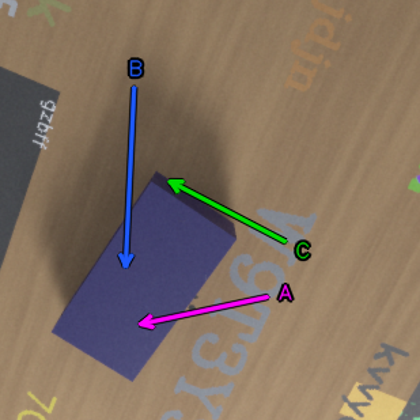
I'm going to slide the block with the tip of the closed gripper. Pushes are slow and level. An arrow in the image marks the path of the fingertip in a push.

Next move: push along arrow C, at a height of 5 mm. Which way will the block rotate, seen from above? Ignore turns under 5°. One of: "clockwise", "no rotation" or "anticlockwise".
anticlockwise
